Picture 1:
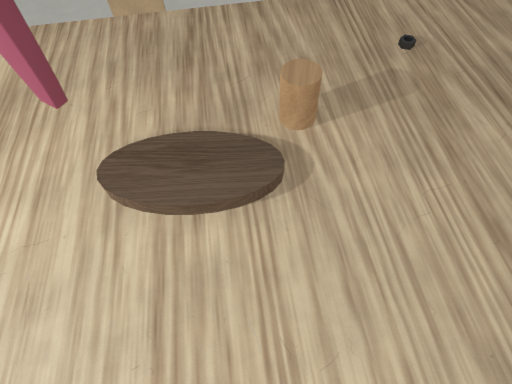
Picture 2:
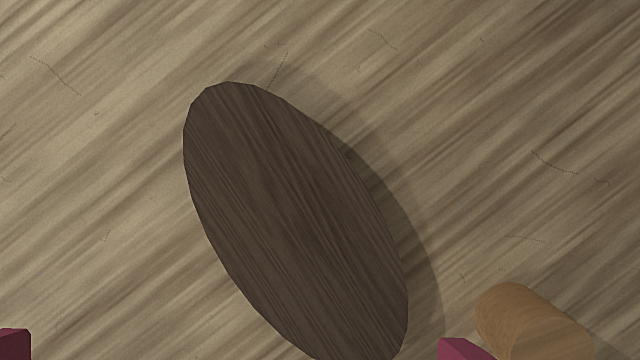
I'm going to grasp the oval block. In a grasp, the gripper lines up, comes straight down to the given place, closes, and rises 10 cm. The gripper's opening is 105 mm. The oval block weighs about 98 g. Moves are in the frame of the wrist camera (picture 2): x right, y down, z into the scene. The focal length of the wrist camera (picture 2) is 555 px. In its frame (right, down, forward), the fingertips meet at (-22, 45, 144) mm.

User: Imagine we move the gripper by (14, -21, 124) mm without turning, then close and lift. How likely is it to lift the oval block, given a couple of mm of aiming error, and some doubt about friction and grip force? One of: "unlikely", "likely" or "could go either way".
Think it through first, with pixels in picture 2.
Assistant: Open fingertips: (195, 227) and (412, 232)
Their height above the table: 20 mm
Way in: clear.
Between the pads: nothing. They close 4 mm short of it.
Answer: unlikely
